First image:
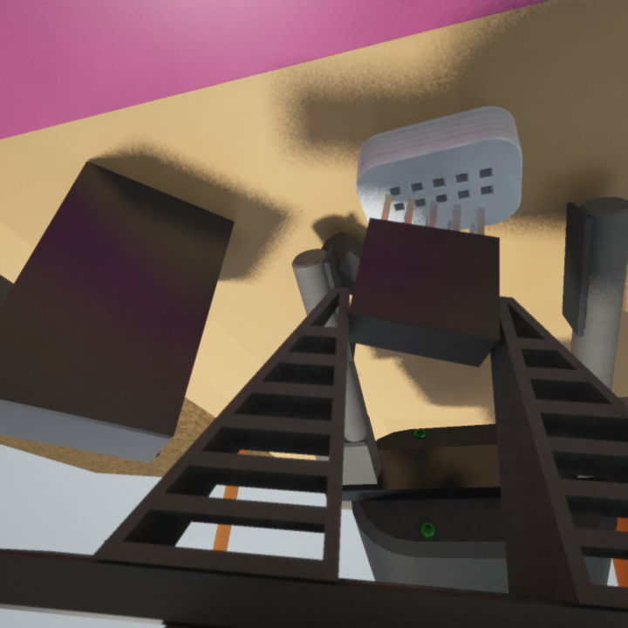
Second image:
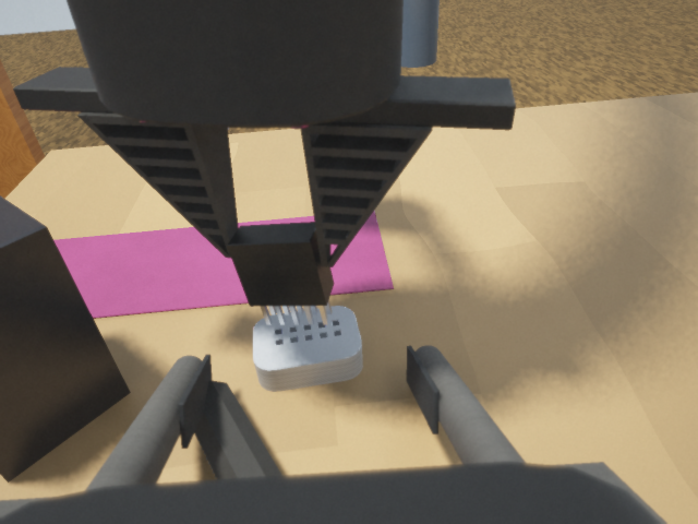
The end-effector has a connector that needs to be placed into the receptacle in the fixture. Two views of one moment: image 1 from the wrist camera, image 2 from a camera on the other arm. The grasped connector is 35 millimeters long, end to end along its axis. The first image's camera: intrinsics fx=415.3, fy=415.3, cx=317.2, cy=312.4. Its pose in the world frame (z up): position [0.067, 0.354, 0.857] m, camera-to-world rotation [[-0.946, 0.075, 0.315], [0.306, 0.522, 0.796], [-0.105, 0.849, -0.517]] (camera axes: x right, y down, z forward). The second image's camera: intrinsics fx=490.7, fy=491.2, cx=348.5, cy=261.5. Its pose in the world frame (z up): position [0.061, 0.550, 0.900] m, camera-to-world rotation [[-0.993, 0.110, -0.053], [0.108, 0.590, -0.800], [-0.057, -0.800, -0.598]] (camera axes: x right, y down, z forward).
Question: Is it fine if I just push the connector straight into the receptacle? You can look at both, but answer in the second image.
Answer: Not yet. Tilt the connector's rear end 6 deg right and 3 deg closer to the camera, pivoting on its leading end. Roll it 20 deg counterclockwise, as seen from its rear end. Shift the connector 2.1 mm right and 0.6 mm closer to the camera. Then guide it straight in.
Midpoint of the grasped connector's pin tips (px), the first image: (431, 211)
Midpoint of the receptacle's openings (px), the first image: (440, 191)
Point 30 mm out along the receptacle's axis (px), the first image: (447, 296)
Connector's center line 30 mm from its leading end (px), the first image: (418, 321)
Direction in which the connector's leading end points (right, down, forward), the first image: [0.22, -0.83, 0.51]
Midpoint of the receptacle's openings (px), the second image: (307, 331)
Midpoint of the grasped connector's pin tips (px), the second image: (299, 318)
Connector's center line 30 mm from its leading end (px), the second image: (277, 245)
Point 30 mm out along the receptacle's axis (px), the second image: (297, 263)
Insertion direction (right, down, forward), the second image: [0.06, 0.80, 0.60]
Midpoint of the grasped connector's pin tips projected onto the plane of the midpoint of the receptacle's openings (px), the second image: (301, 331)
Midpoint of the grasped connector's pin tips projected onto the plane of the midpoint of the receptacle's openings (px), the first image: (430, 192)
